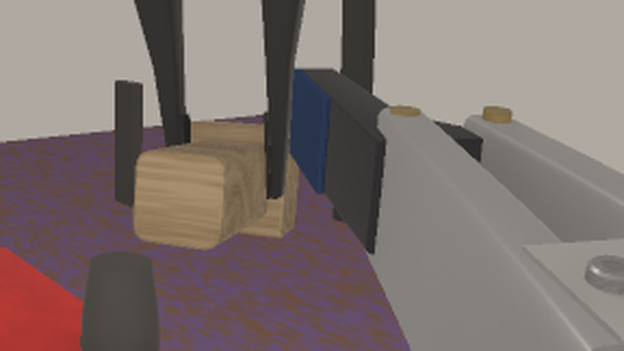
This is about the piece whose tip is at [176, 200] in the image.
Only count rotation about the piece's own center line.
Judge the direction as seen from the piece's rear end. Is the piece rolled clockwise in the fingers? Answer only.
No

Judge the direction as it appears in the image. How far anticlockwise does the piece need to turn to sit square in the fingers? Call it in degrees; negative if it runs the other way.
6

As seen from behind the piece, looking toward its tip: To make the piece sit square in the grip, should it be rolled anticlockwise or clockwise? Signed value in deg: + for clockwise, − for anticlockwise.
6
